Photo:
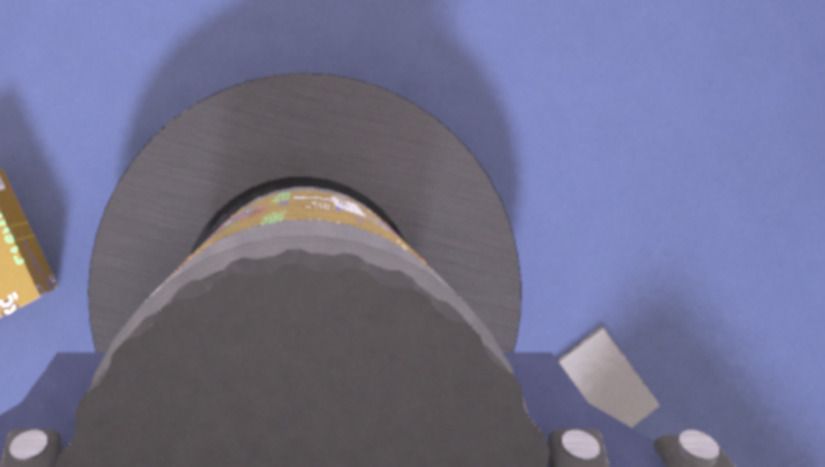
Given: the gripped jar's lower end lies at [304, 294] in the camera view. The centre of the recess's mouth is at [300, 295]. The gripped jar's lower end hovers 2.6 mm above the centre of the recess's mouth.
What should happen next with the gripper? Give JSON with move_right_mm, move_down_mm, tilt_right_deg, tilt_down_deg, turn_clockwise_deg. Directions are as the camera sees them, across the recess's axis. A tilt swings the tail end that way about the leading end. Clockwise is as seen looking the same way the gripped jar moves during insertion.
{"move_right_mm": -1.1, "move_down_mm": 0.6, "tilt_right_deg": 1, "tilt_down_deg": -1, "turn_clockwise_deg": 0}
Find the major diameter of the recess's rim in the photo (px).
227
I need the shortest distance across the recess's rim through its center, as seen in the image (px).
221
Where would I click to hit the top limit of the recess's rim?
[300, 183]
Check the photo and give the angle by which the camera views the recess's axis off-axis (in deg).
10
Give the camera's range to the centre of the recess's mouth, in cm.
22.1 cm
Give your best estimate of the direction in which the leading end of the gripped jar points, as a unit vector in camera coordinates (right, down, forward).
[0.00, 0.07, 1.00]
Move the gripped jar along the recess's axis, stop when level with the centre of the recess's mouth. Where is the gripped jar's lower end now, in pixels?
[304, 292]
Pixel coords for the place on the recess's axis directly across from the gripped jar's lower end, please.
[300, 296]
